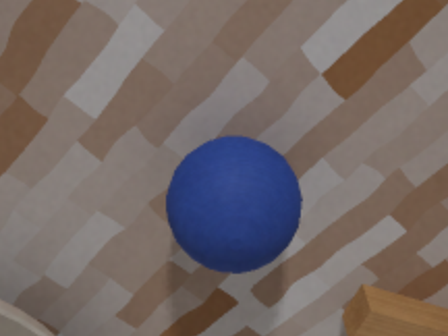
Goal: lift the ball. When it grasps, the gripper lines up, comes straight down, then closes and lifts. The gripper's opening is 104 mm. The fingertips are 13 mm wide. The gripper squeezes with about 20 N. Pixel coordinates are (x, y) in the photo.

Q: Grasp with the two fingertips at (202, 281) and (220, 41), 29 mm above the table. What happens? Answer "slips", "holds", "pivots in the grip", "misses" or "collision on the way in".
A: holds
